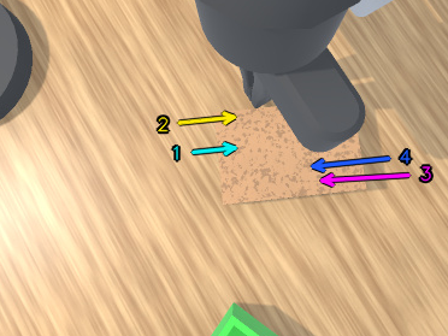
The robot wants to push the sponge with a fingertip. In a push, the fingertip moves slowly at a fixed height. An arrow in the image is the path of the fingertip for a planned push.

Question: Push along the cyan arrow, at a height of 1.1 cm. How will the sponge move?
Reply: It slides along with almost no turn.
